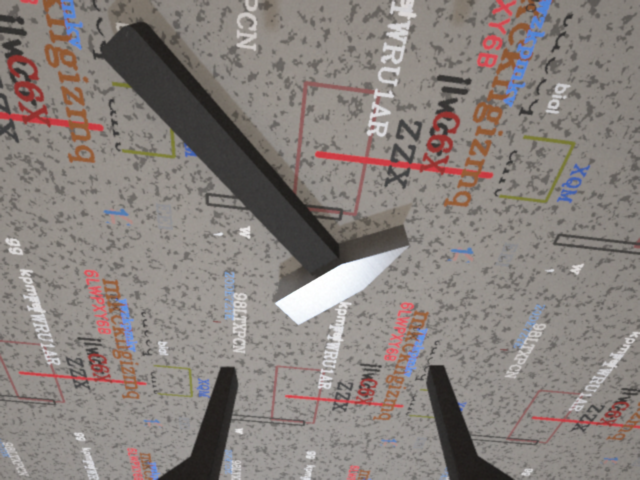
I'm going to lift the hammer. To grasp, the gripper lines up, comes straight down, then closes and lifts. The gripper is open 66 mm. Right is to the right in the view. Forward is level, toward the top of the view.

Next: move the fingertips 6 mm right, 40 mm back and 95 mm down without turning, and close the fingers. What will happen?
The fingers miss it, and close on air.

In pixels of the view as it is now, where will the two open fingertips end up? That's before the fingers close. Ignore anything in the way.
(283, 287) and (394, 286)

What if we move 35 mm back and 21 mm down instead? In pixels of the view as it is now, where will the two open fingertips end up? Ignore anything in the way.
(254, 388) and (405, 387)

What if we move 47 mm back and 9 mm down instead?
(252, 430) and (407, 429)

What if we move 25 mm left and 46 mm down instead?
(200, 288) and (349, 286)

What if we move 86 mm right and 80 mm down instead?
(433, 247) and (565, 245)

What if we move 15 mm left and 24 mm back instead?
(204, 417) and (378, 416)

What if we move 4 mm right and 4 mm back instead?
(249, 384) and (437, 382)

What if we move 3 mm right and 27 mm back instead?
(252, 421) and (424, 421)

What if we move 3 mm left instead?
(228, 376) and (419, 374)
